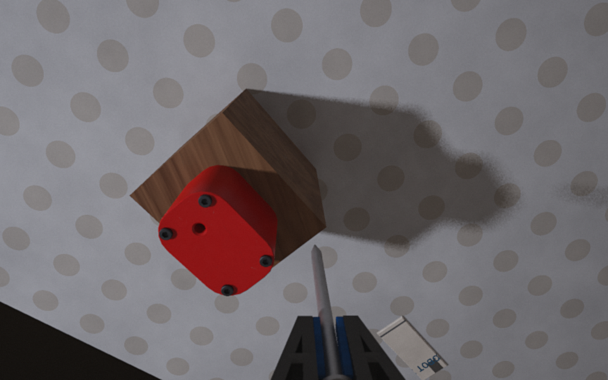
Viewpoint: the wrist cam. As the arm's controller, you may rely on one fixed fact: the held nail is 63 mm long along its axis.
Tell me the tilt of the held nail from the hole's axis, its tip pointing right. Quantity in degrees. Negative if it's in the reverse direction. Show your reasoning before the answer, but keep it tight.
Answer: Tip at (314, 245)
50 mm back along its center line: (329, 347)
If it were straight, that would be at (325, 346)
The difference has a component of 4.7 px right
At about 4.1 px/mm, that's 4.7 / 4.1 = 1.1 mm
Its tail end leans asin(1.1 / 50) = 1° that way, so its tip points left
So: -1
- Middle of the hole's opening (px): (199, 229)
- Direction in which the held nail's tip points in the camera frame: [-0.05, -0.36, 0.93]
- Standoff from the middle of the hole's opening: 6.6 mm
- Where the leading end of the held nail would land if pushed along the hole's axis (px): (313, 236)
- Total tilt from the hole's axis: 1°
